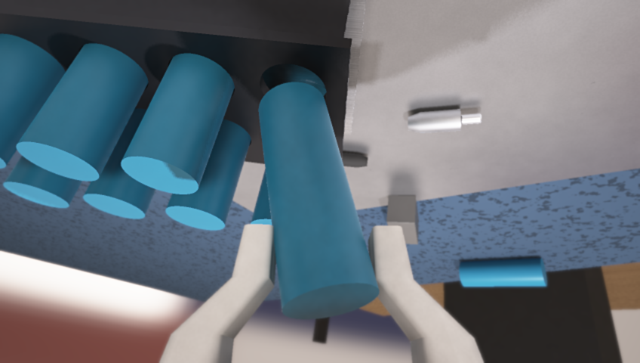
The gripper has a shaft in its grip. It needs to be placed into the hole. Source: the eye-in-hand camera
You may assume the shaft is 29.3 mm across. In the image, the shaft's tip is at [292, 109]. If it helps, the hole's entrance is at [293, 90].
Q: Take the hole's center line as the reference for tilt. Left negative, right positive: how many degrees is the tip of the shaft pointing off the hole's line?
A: -16.9°
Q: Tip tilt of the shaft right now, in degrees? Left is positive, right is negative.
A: +16.9°
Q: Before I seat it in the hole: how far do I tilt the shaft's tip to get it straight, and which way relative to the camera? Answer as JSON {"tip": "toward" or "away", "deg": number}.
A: {"tip": "toward", "deg": 12.5}
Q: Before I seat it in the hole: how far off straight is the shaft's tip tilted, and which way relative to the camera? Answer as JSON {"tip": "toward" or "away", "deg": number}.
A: {"tip": "away", "deg": 12.5}
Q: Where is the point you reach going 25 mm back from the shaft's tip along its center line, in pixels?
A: [301, 152]
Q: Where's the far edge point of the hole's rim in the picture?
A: [288, 110]
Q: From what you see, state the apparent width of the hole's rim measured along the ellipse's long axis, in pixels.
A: 68
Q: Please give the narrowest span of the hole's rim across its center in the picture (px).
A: 46
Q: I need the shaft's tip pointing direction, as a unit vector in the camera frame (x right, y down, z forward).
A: [-0.18, -0.79, 0.58]
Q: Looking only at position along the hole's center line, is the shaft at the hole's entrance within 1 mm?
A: No
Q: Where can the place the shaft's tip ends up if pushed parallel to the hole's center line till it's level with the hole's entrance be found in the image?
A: [297, 90]
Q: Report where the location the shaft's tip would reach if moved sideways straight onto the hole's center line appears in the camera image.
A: [288, 109]
